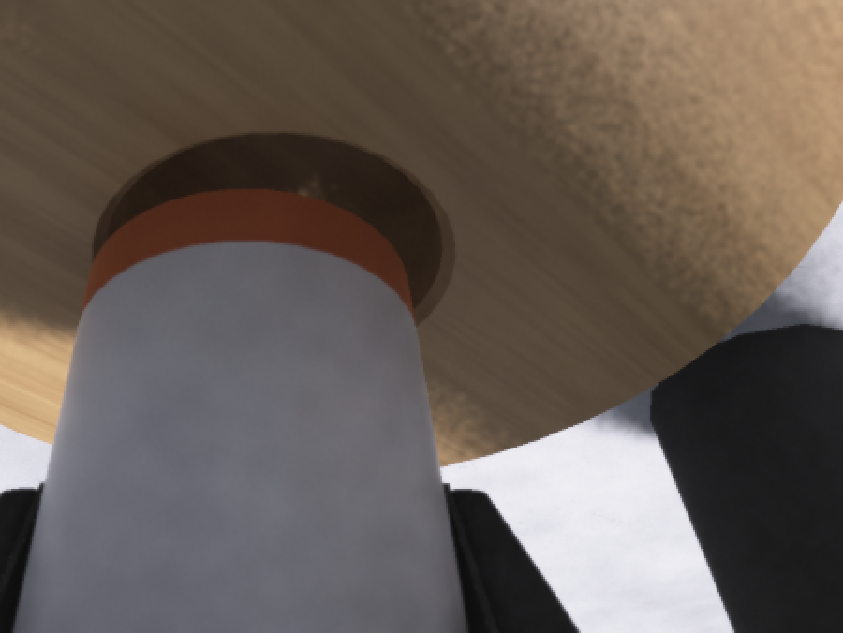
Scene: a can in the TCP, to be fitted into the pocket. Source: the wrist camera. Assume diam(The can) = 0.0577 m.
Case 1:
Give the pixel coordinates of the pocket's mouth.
(274, 271)

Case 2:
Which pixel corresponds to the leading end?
(249, 293)

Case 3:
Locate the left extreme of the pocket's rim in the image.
(105, 269)

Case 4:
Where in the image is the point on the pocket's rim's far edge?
(271, 368)

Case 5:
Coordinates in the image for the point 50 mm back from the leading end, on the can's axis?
(243, 584)

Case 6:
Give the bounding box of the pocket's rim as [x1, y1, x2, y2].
[103, 142, 444, 367]

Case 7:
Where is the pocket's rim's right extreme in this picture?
(442, 272)

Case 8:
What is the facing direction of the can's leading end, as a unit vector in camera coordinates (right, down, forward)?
[-0.01, -0.69, 0.73]

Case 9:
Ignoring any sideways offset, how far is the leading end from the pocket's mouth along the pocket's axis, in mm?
3 mm

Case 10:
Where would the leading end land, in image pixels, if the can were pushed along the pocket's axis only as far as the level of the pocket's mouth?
(249, 281)

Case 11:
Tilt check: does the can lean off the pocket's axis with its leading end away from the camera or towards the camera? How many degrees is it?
towards, 1°

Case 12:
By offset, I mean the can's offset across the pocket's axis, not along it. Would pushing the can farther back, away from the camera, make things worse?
Yes

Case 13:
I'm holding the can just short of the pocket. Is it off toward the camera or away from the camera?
It's off away from the camera.
